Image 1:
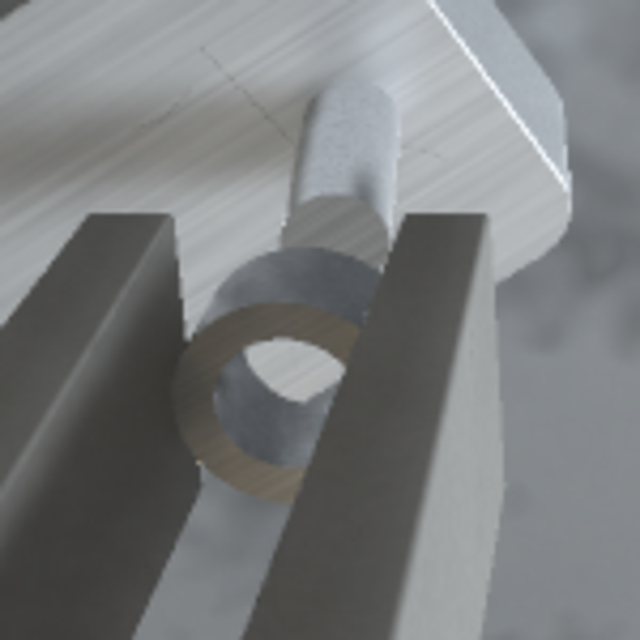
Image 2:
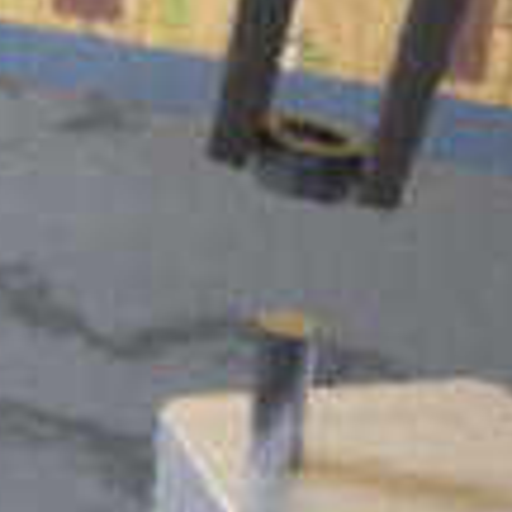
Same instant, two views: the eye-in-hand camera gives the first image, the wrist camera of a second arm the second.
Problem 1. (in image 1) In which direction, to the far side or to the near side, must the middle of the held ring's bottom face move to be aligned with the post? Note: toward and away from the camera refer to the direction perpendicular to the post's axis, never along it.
Far side

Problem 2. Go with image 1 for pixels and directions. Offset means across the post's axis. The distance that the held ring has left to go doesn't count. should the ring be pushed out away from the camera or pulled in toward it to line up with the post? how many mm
pushed out away from the camera, 5.0 mm
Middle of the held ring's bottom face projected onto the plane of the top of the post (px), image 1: (336, 190)
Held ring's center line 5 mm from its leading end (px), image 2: (308, 154)
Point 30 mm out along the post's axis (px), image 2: (309, 152)
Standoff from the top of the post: 26.4 mm
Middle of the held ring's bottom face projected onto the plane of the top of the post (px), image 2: (282, 335)
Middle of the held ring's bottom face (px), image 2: (300, 183)
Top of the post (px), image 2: (289, 323)
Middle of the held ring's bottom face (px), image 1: (313, 343)
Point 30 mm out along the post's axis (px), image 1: (307, 428)
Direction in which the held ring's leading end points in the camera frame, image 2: [-0.18, 0.93, 0.31]
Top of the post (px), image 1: (334, 242)

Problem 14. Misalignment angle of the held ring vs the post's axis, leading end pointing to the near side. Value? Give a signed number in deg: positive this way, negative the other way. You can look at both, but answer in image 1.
1.6
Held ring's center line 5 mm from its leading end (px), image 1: (298, 378)
